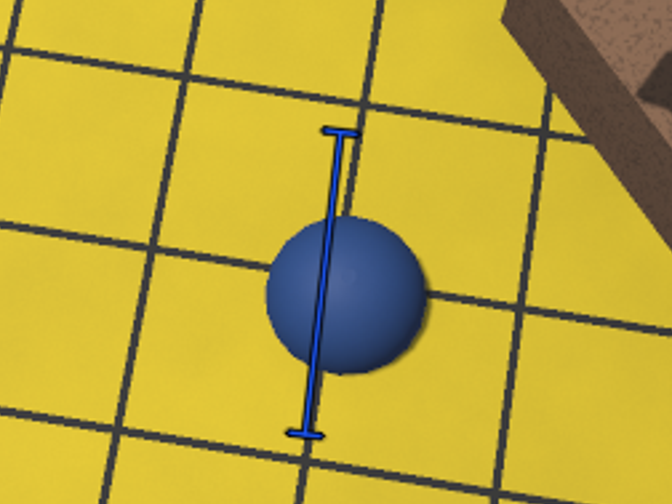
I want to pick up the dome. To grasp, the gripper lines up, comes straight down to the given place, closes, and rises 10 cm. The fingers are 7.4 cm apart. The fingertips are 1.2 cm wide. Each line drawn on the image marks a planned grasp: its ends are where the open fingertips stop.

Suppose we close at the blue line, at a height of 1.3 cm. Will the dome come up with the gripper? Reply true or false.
false
